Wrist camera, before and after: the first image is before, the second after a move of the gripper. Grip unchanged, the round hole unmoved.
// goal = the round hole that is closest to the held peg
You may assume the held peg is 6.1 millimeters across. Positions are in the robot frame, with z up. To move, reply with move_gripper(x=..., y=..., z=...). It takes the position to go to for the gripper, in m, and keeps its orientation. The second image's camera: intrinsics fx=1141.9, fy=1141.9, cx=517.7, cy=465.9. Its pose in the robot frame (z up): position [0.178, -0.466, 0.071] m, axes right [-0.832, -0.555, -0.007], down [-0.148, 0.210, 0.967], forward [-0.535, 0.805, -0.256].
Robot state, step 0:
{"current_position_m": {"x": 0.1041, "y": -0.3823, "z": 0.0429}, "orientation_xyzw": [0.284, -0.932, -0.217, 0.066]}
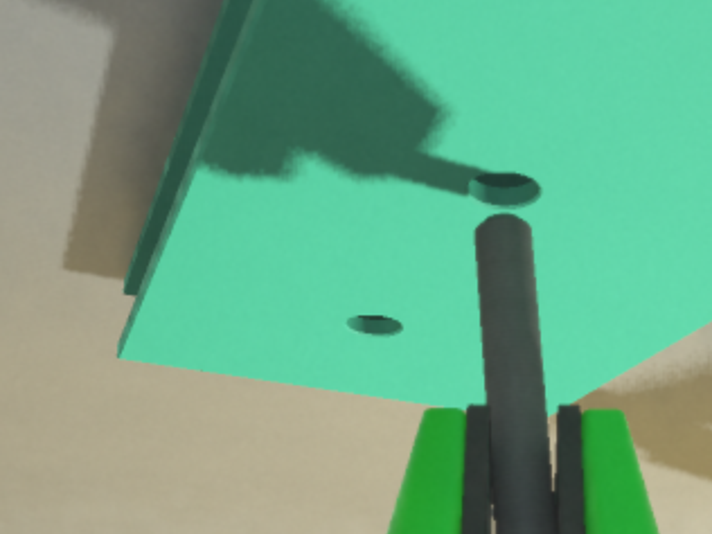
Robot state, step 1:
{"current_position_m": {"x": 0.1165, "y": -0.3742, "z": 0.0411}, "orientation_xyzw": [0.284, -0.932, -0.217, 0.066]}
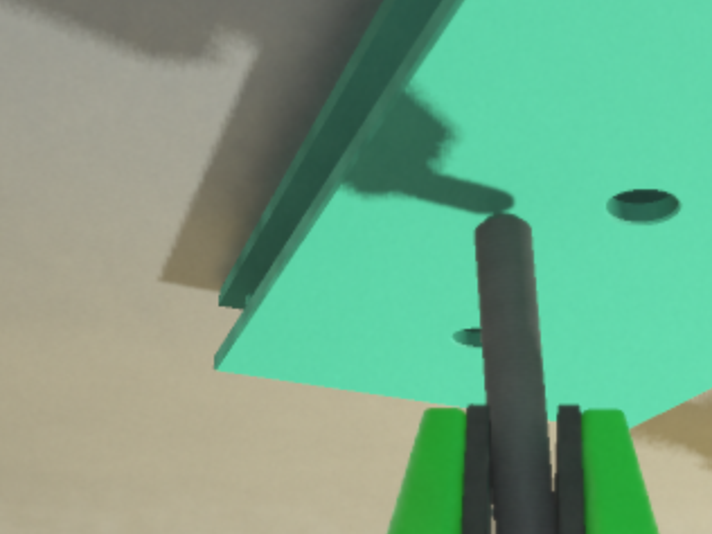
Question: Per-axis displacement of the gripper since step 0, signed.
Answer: {"x": 0.0124, "y": 0.0081, "z": -0.0018}
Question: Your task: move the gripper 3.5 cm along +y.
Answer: move_gripper(x=0.1165, y=-0.3392, z=0.0411)
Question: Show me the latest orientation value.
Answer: [0.284, -0.932, -0.217, 0.066]
